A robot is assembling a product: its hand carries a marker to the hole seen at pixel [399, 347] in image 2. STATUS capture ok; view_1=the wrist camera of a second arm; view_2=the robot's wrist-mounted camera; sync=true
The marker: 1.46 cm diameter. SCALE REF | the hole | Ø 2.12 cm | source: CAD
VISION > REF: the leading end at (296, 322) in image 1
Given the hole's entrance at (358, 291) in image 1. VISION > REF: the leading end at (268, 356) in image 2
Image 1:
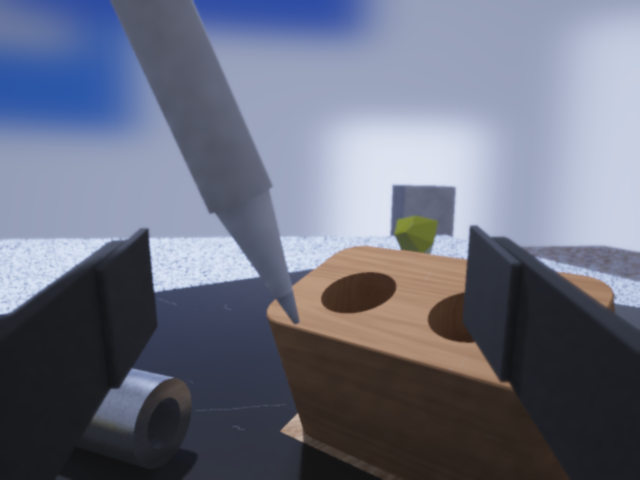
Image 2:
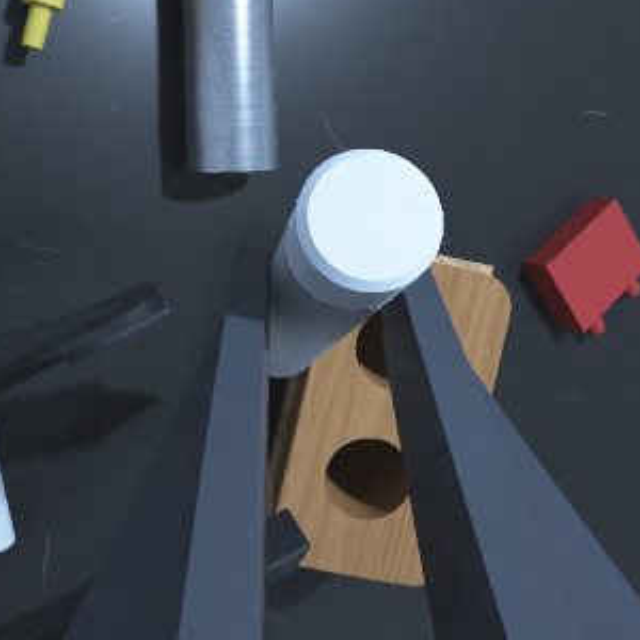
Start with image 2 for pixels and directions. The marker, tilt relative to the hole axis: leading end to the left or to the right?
Left
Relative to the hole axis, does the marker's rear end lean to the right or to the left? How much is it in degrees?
Right, 5 degrees
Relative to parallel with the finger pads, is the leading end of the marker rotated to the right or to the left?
Left
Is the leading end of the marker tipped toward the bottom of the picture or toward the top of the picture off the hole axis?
Down
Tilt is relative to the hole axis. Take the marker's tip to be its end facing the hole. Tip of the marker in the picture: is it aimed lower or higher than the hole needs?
lower
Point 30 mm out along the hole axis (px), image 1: (334, 190)
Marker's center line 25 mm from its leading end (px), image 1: (250, 220)
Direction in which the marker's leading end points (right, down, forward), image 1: [0.38, 0.90, 0.20]
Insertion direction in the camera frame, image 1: [0.22, 0.89, 0.40]
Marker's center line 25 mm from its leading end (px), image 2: (277, 344)
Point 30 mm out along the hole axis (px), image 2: (416, 365)
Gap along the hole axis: 11.5 mm
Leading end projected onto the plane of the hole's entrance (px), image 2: (269, 350)
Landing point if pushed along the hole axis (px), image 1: (309, 364)
